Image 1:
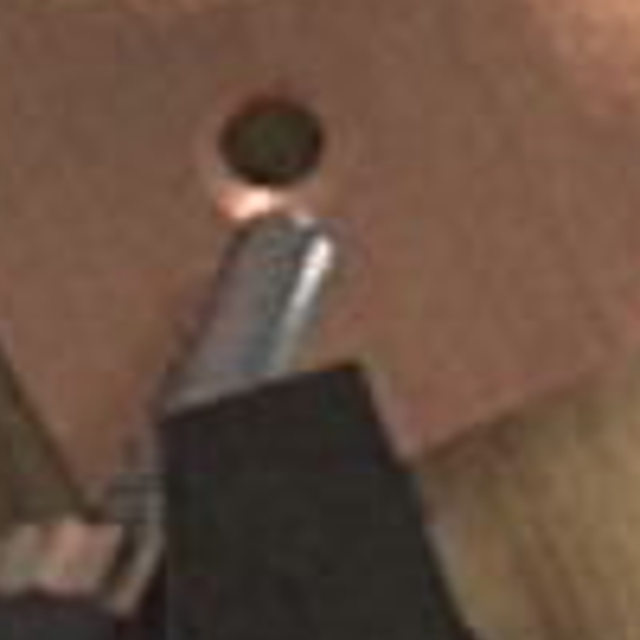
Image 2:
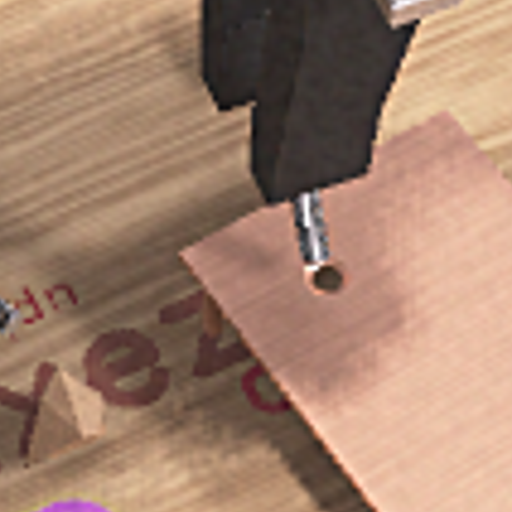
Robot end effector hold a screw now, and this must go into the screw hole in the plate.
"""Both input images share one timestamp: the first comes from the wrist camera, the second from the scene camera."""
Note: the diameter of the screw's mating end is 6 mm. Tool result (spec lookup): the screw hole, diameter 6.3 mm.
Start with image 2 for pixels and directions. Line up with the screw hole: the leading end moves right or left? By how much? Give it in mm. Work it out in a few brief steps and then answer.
Leading end at x=315, y=256, screw hole at x=326, y=275
Gap along the axis ≈ 7.6 mm
Pushed straight in, it lands at x=313, y=277
Its miss has a component of 12.8 px left
Scale that way ≈ 5.04 px/mm
Offset = 12.8 / 5.04 = 2.5 mm
Answer: right, 2.5 mm
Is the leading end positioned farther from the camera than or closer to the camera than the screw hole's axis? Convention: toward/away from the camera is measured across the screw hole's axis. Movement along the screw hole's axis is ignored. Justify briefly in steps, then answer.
Image 2: leading end at x=315, y=256, screw hole at x=326, y=275
Image 1: leading end at x=283, y=247, screw hole at x=273, y=151
Let g be the gap along the axis, d the offset away from image 2's camera, and s the offset to the right in image 2
s ≈ -2.6 mm
In image 2 it looks 3.5 mm out along the axis: 0.55 g + 0.84 d = 3.5
In image 1 it looks 5.5 mm out along the axis: 0.4 g - 0.33 d - 0.86 s = 5.5
Solving: g = 7.5 mm, d = -0.8 mm
Answer: closer
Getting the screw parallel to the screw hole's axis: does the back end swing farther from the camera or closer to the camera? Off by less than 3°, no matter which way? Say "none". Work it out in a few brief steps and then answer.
Leading end at x=315, y=256
10 mm back along its center line: x=308, y=217
If it were straight, that would be at x=318, y=228
The difference has a component of 11.7 px farther from the camera
At about 4.28 px/mm, that's 11.7 / 4.28 = 2.7 mm
Its back end leans asin(2.7 / 10) = 16° that way, so its leading end points closer to the camera
Answer: closer
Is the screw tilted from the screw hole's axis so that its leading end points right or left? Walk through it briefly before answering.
Leading end at x=315, y=256
10 mm back along its center line: x=308, y=217
If it were straight, that would be at x=318, y=228
The difference has a component of 11.2 px left
At about 5.13 px/mm, that's 11.2 / 5.13 = 2.2 mm
Its back end leans asin(2.2 / 10) = 13° that way, so its leading end points right
Answer: right
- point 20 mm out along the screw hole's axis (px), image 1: x=295, y=301
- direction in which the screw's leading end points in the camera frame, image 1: [0.33, -0.43, 0.84]
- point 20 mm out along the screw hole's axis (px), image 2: x=332, y=219
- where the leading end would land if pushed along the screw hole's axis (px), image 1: x=275, y=193
